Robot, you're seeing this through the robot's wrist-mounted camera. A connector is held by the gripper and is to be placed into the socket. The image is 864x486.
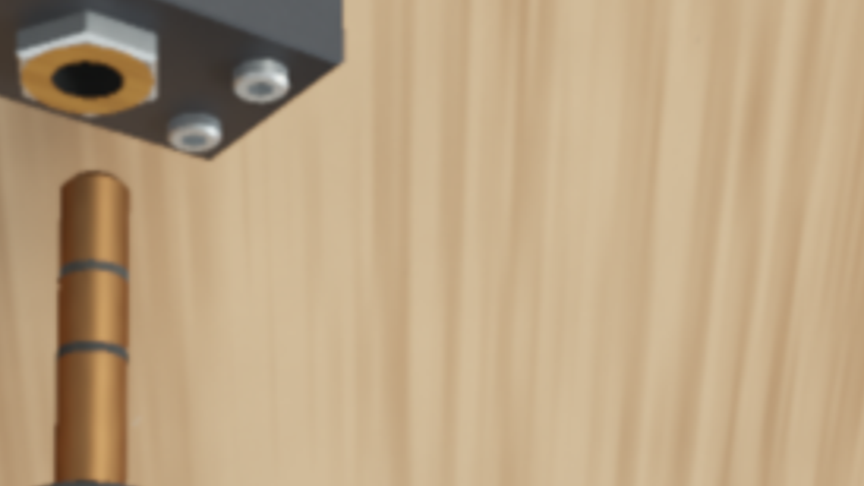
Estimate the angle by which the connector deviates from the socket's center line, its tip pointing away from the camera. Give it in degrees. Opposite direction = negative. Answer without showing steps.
0
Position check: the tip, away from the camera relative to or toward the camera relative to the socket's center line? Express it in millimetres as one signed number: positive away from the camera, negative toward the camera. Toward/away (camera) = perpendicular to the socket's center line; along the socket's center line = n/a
5.2
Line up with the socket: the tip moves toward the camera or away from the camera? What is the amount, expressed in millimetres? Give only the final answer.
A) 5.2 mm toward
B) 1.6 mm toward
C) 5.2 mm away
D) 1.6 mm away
A
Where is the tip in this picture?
(95,182)
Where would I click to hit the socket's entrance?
(88,80)
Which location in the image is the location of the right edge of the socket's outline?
(125,81)
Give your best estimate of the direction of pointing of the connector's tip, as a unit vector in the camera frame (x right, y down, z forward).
[0.00, -0.97, 0.24]
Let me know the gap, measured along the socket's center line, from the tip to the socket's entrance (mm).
7.2 mm
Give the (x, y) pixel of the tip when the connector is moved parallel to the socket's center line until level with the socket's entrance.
(96,110)
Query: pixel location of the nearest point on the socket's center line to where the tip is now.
(86,154)
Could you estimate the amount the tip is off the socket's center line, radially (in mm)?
5.3 mm
